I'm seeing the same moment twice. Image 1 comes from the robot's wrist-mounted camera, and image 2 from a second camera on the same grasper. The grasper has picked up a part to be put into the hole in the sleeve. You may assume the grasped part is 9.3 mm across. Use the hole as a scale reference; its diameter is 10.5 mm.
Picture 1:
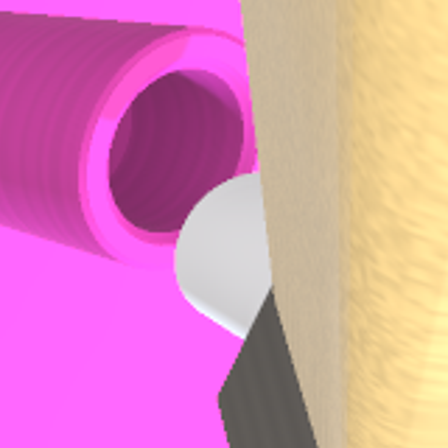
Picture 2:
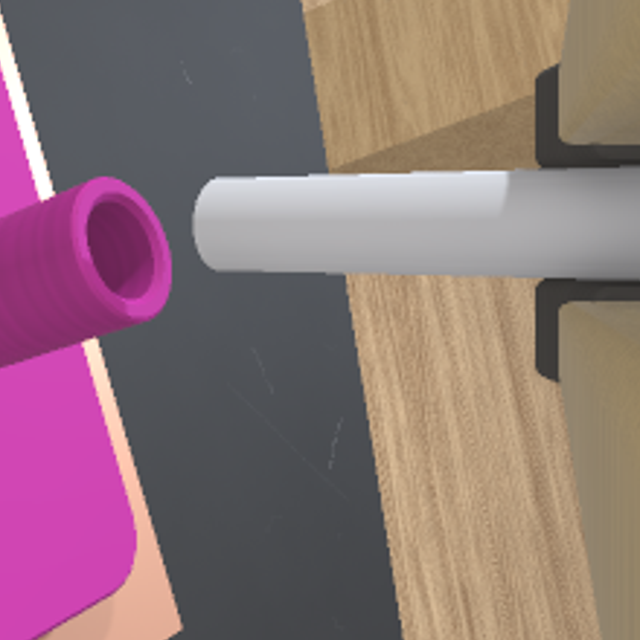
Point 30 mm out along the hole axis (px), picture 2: (387, 151)
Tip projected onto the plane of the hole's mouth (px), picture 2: (154, 247)
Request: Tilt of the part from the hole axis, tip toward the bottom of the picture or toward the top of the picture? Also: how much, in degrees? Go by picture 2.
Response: Up, 17°
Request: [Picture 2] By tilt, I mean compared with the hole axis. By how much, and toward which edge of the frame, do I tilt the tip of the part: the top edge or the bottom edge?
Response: 17° toward the bottom edge
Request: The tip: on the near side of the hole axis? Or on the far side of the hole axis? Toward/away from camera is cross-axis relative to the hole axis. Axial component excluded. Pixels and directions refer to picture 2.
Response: Far side
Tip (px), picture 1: (247, 248)
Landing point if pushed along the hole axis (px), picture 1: (169, 227)
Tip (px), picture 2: (219, 224)
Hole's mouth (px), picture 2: (126, 247)
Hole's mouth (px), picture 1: (182, 153)
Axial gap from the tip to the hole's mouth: 8.4 mm
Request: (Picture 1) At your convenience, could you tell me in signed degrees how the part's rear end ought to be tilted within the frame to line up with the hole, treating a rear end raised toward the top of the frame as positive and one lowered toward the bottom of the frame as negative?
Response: +4°
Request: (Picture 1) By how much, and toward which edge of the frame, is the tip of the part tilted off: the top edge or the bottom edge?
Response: 4° toward the top edge
